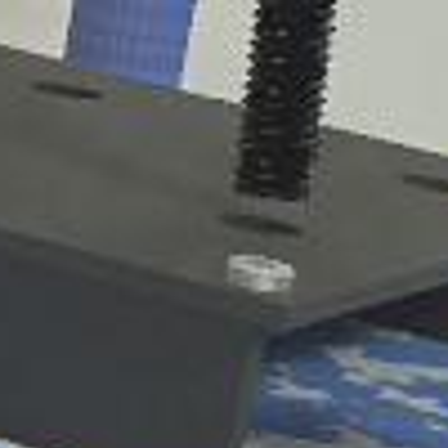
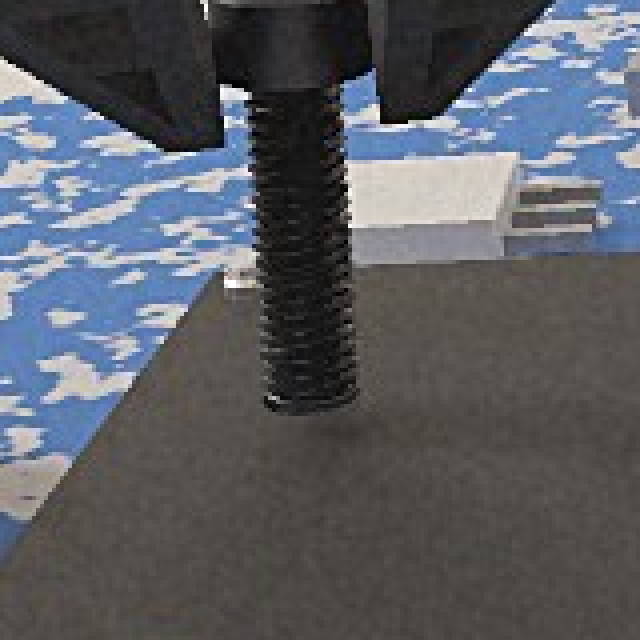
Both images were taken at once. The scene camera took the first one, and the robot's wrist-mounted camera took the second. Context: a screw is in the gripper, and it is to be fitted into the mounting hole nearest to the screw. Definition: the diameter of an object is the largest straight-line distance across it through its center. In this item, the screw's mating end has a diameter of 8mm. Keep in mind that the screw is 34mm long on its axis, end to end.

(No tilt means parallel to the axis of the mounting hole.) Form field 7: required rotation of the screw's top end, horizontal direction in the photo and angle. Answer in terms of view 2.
Left, 4°
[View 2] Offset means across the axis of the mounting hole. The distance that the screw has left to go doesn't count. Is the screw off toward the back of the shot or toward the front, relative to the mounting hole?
Toward the front
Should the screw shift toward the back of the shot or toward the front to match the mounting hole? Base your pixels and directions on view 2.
Toward the back
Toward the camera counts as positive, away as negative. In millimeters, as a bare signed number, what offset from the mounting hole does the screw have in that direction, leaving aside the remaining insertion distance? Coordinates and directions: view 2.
4.9
